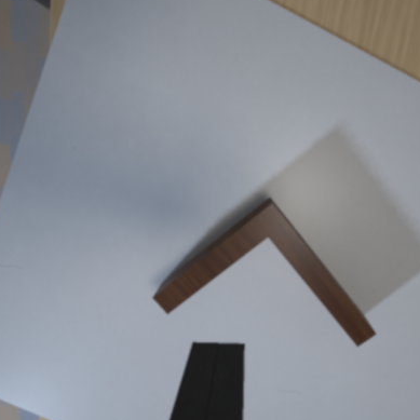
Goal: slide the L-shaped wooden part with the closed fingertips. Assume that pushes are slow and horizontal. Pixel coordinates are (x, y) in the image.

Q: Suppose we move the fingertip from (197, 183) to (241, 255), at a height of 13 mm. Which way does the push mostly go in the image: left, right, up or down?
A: down

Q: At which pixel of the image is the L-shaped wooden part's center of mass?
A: (269, 266)

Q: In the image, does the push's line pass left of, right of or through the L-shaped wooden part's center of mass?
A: Left of it

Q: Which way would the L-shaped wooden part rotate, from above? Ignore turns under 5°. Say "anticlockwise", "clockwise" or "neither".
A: anticlockwise
